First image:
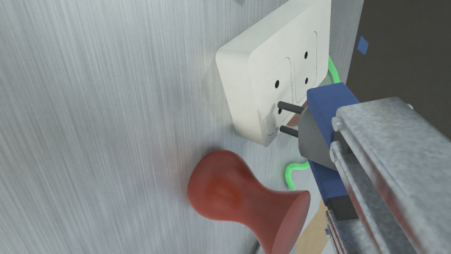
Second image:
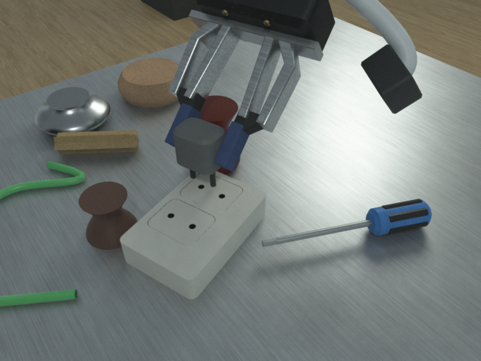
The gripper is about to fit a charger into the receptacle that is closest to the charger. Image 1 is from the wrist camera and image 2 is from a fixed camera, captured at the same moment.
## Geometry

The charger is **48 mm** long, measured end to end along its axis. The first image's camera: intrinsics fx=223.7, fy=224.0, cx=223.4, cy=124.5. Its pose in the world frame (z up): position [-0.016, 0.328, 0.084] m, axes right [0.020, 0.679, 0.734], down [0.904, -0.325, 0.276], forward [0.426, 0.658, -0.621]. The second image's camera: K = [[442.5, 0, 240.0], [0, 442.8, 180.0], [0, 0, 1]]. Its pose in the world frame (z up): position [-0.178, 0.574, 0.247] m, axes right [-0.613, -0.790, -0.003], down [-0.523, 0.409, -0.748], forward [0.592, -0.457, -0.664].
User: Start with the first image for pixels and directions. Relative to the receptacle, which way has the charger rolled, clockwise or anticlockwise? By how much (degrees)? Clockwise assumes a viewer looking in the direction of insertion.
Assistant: 0°
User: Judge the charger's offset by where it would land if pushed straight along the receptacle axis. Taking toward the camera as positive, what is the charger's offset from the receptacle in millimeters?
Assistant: -4 mm
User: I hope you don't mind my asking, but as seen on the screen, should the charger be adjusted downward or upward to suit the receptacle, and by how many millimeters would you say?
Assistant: Upward, 11 mm
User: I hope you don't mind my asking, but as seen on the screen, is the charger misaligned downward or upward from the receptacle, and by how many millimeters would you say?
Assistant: Downward, 11 mm
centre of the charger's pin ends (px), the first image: (279, 116)
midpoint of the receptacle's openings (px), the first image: (278, 98)
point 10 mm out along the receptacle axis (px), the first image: (294, 101)
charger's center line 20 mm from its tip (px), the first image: (311, 127)
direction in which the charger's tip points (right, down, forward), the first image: [-0.73, -0.31, 0.61]
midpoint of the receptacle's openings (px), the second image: (211, 191)
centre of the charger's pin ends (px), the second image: (203, 181)
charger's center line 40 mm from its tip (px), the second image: (199, 137)
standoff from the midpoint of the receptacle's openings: 2 mm
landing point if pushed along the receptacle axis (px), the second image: (203, 183)
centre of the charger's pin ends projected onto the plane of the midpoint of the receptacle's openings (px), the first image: (276, 115)
